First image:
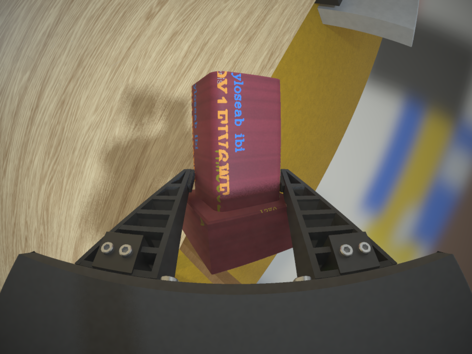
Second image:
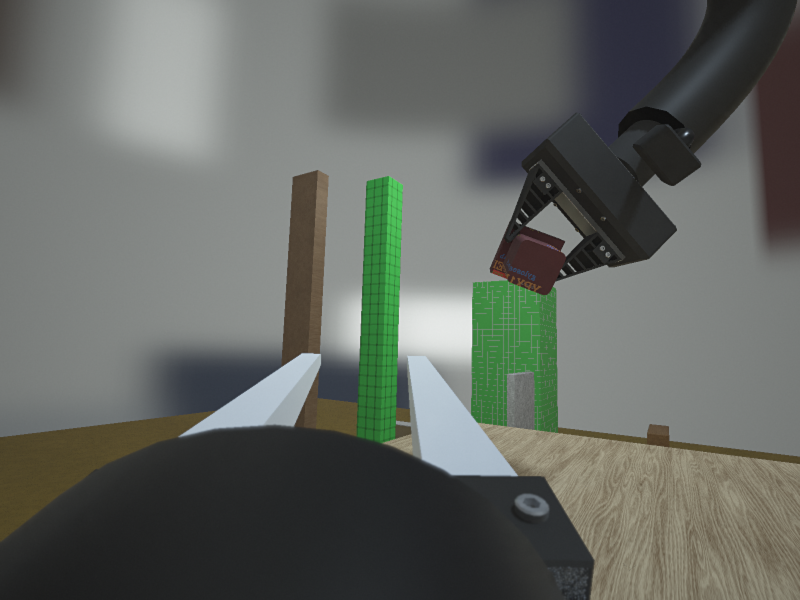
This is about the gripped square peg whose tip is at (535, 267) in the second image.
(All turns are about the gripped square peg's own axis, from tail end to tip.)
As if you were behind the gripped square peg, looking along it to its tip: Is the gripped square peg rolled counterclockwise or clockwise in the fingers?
Clockwise
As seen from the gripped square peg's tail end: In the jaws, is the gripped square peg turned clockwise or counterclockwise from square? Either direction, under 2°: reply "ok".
Clockwise
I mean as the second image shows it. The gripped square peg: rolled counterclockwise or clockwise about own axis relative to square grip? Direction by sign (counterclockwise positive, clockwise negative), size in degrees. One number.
+28
